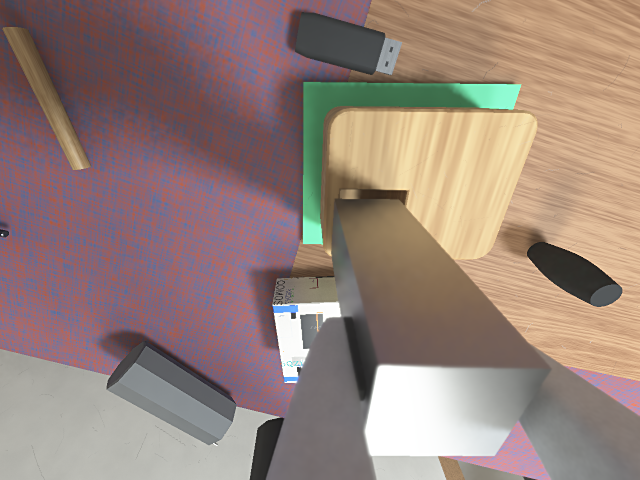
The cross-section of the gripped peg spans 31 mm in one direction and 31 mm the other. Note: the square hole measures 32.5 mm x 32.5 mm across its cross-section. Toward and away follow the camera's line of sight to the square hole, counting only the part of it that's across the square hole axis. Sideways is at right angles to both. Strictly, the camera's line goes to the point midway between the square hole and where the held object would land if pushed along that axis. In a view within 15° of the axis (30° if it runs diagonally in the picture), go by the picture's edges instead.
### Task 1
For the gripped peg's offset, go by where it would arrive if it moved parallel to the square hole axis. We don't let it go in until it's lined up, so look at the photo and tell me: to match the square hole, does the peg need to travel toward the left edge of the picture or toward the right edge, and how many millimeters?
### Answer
Toward the right edge, 4.6 mm

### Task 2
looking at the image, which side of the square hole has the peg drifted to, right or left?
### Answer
left

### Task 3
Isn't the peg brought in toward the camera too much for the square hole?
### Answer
No

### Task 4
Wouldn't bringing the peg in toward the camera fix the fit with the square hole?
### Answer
Yes

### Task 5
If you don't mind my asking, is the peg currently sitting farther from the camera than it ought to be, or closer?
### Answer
farther
